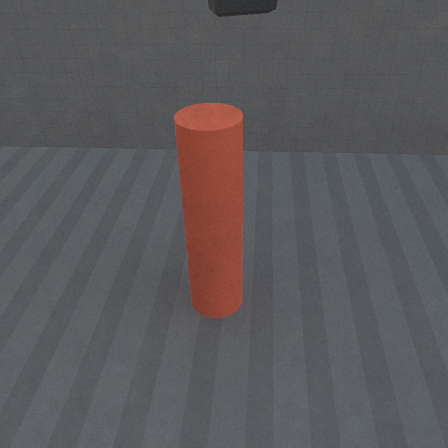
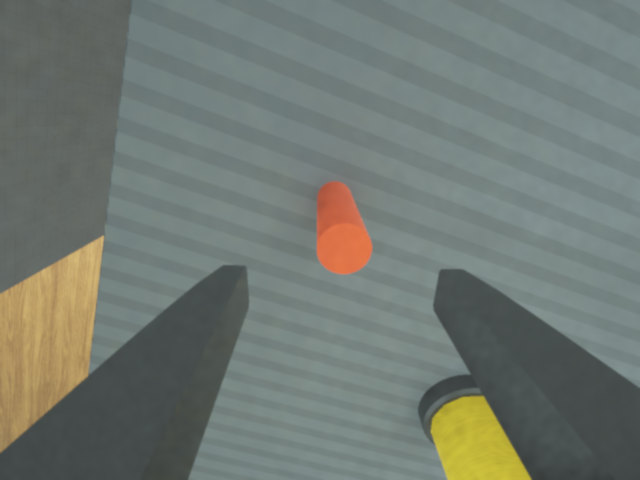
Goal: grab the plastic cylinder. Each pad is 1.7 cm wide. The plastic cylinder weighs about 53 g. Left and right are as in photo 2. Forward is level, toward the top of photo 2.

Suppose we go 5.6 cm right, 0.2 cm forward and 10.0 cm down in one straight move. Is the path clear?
No.
